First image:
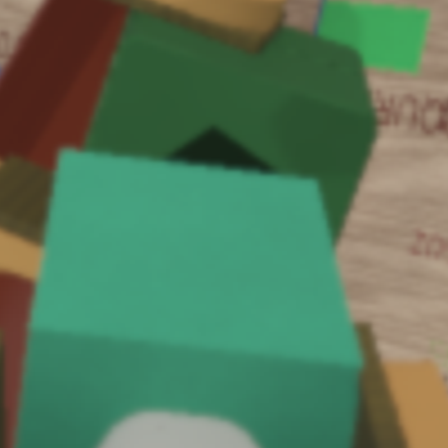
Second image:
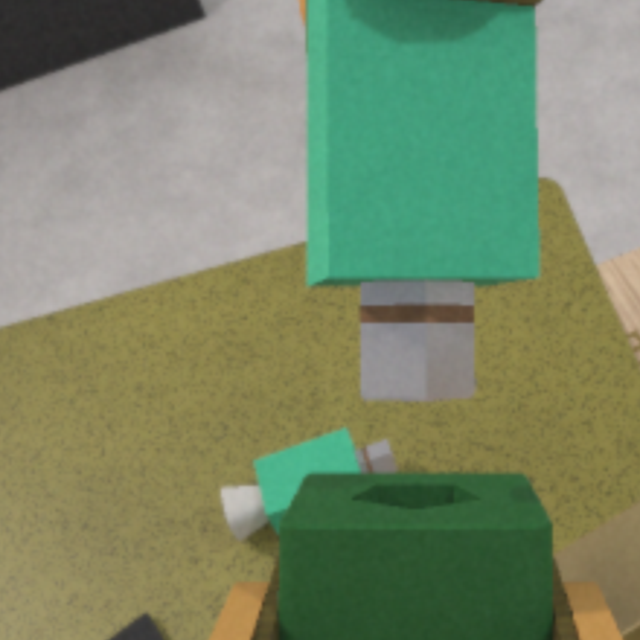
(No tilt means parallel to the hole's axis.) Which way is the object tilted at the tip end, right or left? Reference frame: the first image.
Left
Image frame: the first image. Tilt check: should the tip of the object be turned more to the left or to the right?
right
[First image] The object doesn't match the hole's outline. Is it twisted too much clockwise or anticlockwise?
anticlockwise
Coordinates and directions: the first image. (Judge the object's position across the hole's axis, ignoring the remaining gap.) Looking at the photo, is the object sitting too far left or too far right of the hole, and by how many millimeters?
Too far left, 3.6 mm
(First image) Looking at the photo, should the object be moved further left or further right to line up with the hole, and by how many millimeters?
Further right, 3.6 mm
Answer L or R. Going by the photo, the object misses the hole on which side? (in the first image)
L
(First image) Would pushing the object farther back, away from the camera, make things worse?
No
